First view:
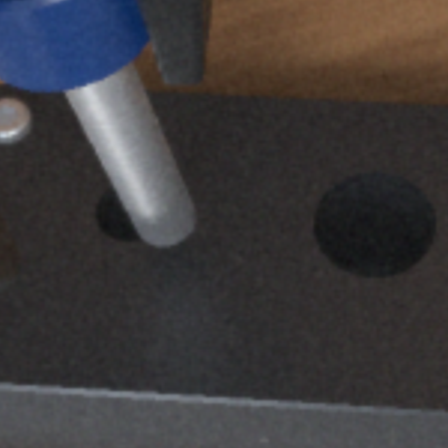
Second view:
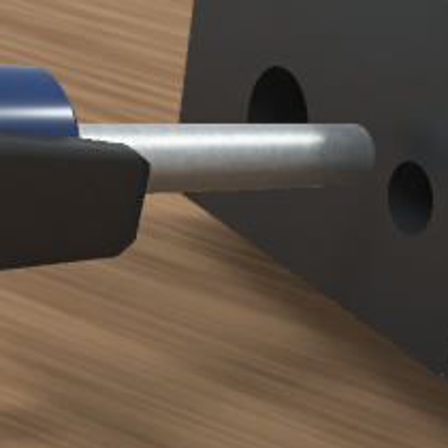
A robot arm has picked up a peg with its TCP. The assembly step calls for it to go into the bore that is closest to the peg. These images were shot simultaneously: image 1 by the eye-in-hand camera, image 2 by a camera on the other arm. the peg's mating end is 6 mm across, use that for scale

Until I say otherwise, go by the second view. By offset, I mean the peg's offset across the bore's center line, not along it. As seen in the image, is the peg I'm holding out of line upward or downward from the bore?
upward
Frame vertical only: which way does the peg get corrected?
Toward the bottom
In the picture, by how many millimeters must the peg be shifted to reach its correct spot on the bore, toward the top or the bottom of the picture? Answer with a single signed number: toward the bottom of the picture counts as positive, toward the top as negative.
+5 mm
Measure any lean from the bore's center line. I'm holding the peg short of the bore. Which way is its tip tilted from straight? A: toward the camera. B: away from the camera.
B
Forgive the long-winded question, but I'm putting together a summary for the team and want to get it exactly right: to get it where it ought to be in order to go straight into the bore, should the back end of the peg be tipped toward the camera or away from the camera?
Away
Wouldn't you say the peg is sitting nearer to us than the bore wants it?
No
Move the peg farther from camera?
No
